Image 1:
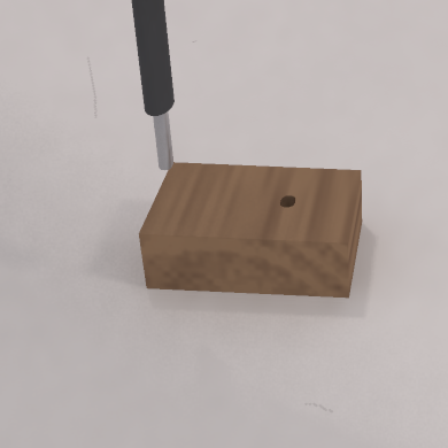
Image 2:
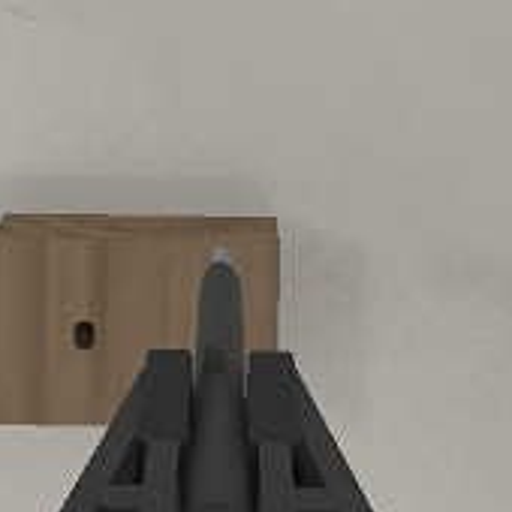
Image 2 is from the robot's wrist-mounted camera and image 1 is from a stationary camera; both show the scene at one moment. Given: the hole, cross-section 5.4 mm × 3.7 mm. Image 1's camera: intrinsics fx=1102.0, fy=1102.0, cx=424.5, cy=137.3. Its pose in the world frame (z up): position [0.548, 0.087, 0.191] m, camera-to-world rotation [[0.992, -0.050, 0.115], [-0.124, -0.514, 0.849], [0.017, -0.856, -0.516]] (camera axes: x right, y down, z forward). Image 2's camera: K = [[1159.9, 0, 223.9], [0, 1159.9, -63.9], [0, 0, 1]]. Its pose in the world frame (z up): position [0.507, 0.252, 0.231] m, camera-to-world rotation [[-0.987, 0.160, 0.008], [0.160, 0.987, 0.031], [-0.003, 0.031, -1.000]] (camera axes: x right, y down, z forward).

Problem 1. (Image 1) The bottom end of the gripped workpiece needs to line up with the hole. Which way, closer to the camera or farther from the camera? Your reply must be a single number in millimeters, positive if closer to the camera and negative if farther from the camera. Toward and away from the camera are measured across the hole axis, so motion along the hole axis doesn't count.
-14.3
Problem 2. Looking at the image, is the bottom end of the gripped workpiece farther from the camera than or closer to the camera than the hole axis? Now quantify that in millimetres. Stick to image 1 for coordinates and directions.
closer, 14.3 mm
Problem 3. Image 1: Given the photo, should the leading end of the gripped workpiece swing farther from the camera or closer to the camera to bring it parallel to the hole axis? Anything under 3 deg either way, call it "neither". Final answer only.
neither
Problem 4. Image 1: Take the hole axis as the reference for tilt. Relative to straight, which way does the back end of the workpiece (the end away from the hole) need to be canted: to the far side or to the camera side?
Camera side
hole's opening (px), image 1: (287, 201)
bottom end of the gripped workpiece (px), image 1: (166, 165)
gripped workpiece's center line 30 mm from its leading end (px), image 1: (153, 46)
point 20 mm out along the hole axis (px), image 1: (284, 134)
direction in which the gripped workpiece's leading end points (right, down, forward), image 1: [-0.02, 0.88, 0.48]
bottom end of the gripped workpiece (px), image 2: (220, 261)
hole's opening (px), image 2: (84, 335)
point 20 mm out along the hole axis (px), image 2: (68, 383)
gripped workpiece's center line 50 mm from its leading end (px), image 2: (219, 416)
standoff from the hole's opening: 22.9 mm
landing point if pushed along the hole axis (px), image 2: (221, 220)
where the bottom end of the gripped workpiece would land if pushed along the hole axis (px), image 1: (176, 245)
